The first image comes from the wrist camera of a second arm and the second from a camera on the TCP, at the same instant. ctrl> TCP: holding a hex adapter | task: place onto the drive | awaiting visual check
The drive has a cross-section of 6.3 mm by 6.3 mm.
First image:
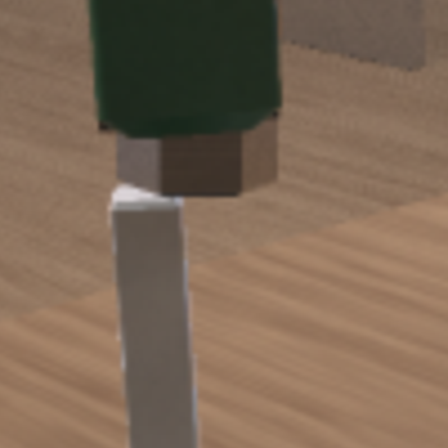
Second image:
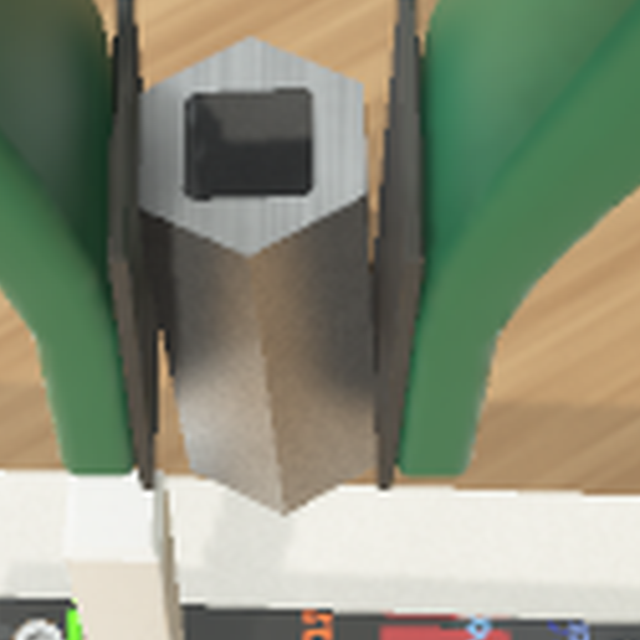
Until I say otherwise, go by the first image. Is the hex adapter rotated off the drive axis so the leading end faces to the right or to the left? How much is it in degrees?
5° left

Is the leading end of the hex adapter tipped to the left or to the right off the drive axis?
Left

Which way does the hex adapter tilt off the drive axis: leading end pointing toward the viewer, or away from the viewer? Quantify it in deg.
4° toward

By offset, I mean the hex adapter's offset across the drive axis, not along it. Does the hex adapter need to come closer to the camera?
No.

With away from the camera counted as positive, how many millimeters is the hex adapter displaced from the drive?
-11.0 mm
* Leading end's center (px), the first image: (197, 183)
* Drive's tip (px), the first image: (145, 192)
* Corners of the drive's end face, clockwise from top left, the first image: (118, 186), (175, 182), (174, 198), (115, 202)
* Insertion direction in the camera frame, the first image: [0.03, 0.98, 0.22]
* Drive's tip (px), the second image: (114, 510)
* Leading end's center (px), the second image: (285, 421)
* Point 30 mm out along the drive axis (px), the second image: (73, 276)
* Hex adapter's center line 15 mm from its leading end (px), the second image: (267, 286)
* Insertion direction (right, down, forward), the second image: [0.00, 0.30, 0.95]
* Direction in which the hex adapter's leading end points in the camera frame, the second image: [0.08, 0.39, 0.92]
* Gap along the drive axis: 3.6 mm
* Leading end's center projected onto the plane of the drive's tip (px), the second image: (284, 445)
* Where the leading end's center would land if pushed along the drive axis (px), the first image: (200, 222)
